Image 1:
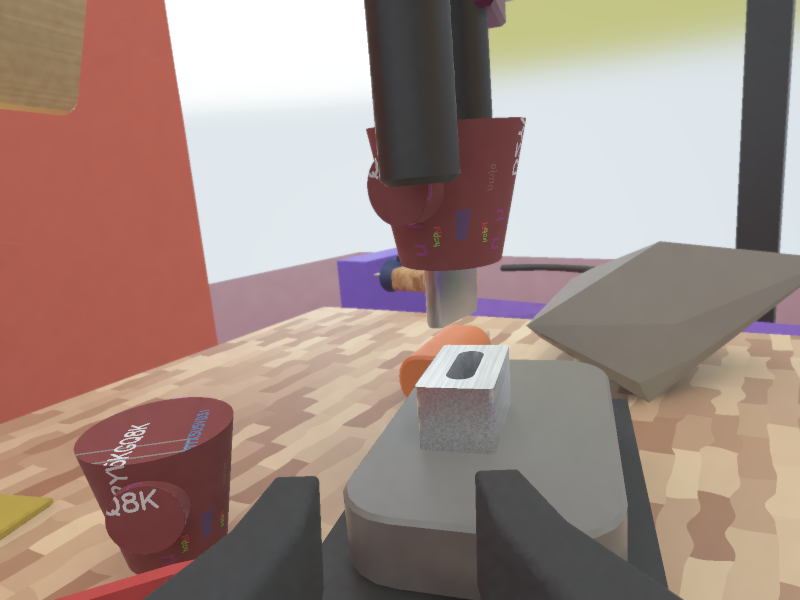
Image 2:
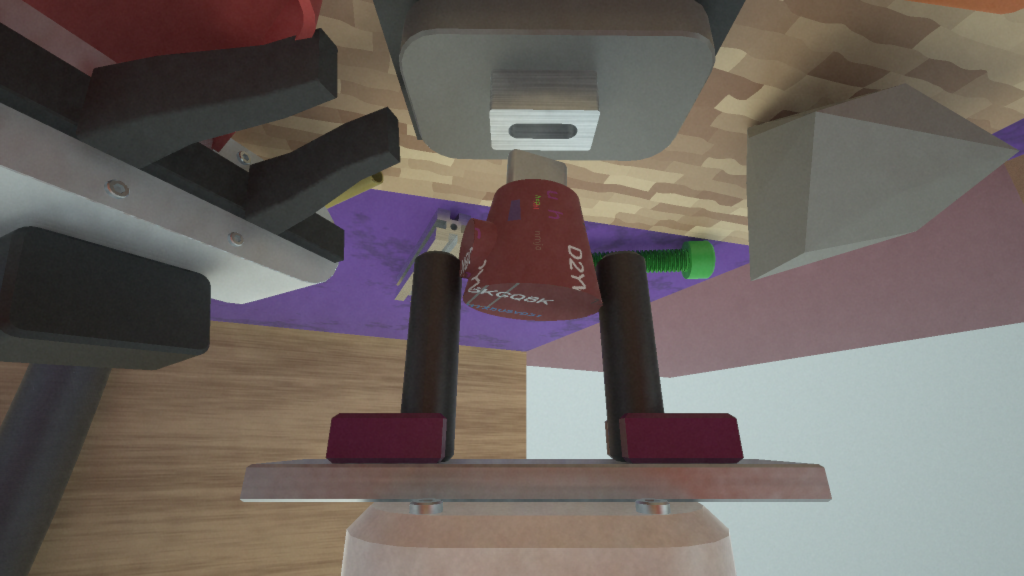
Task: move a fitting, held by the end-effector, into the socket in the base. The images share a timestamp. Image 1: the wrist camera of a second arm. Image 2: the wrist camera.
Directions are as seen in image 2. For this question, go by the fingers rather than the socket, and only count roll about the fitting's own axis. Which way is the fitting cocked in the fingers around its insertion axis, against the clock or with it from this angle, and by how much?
With the clock, 21°
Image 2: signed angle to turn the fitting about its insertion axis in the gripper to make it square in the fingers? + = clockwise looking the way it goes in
-21°
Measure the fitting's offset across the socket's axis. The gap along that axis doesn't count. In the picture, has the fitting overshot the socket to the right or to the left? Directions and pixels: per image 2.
It has overshot to the left.
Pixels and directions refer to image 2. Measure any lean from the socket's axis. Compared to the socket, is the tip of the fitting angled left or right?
Right.
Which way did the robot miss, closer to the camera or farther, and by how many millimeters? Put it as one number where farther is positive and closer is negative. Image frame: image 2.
-2 mm
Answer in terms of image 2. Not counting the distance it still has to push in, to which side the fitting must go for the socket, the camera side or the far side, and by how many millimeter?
To the far side, 2 mm.
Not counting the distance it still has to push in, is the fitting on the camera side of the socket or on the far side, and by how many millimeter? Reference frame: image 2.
On the camera side, 2 mm.
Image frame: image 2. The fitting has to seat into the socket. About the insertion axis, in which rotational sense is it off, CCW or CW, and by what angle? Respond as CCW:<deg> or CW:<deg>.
CW:21
